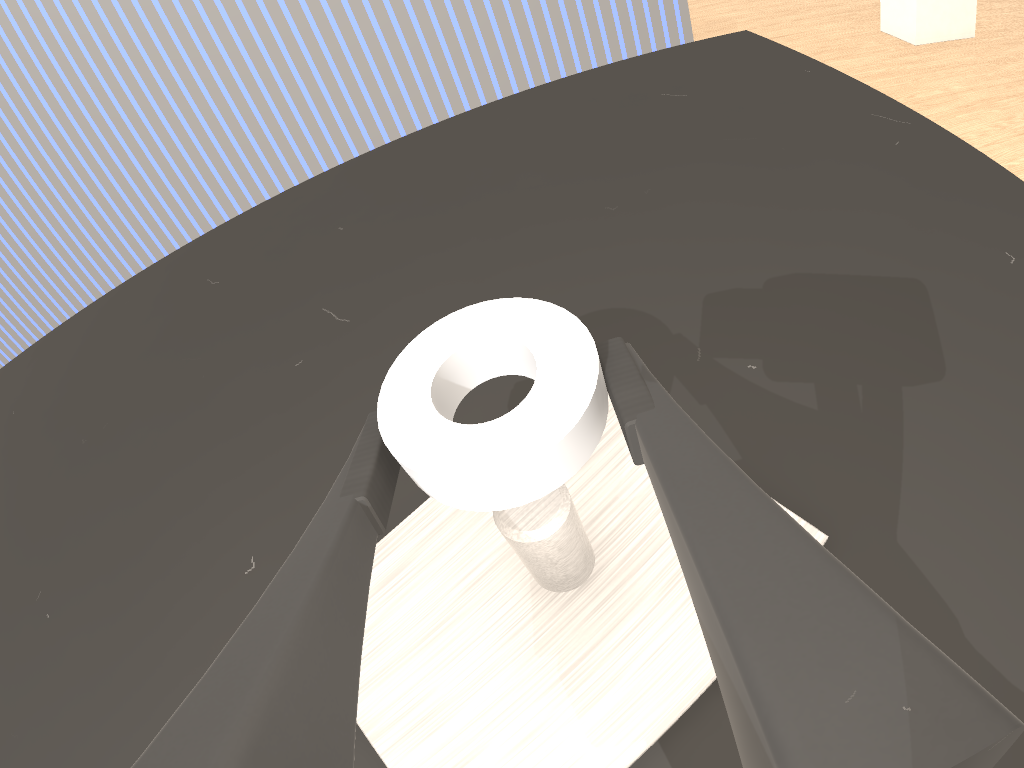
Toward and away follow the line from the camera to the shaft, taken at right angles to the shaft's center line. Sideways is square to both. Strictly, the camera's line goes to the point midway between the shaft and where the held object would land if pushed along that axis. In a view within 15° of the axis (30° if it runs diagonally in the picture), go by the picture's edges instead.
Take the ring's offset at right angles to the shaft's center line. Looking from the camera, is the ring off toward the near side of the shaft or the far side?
Far side

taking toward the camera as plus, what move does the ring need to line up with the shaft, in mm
+15.6 mm
